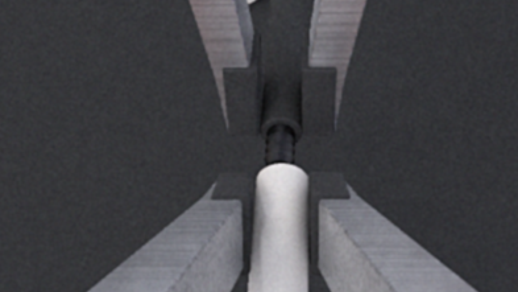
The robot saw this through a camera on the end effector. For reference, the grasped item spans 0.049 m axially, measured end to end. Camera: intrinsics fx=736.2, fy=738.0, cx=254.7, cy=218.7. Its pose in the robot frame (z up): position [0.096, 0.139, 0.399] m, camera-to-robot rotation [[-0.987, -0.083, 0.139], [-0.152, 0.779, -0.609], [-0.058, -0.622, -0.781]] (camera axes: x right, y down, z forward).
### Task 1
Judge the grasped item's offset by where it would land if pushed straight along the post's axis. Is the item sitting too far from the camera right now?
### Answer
Yes
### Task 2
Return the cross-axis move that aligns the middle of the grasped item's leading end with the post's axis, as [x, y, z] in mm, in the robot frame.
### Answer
[1.0, 0.1, 0.8]
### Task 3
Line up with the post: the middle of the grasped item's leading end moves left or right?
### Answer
Left
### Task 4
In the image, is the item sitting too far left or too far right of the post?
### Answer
Right
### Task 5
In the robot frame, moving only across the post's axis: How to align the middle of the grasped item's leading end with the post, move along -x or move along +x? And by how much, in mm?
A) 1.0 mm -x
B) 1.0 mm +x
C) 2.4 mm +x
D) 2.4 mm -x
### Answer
B
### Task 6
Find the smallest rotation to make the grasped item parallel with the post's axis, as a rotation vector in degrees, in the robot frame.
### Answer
[0, 0, 0]
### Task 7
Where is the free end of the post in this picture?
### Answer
[279, 168]
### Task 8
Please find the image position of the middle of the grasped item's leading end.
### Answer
[282, 181]
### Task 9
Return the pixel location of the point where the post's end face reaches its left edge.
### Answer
[267, 167]
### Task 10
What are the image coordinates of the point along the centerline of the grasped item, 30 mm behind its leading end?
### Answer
[278, 278]
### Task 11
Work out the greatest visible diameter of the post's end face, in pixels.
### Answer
24 px
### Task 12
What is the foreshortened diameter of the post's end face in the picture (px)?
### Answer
17 px
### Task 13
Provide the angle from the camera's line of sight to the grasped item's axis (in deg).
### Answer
47°
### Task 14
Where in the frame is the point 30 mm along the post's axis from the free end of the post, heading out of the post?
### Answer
[274, 263]
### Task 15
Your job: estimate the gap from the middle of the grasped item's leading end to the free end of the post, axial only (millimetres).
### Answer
3.9 mm
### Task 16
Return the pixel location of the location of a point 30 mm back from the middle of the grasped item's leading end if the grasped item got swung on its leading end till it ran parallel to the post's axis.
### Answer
[278, 279]
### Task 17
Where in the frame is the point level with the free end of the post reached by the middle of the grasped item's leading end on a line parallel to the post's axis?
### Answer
[283, 170]
